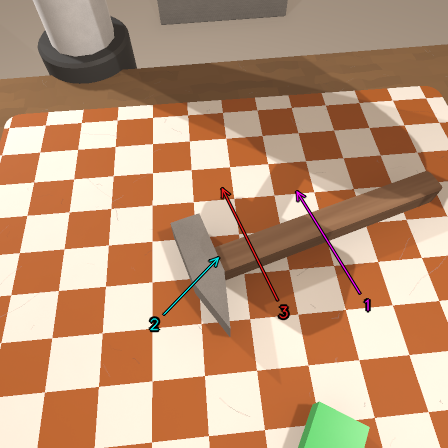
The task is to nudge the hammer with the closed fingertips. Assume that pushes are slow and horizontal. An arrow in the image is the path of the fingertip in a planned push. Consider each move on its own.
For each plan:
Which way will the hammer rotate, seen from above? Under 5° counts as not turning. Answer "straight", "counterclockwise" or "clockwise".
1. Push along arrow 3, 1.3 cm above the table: counterclockwise
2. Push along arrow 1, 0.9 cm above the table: counterclockwise
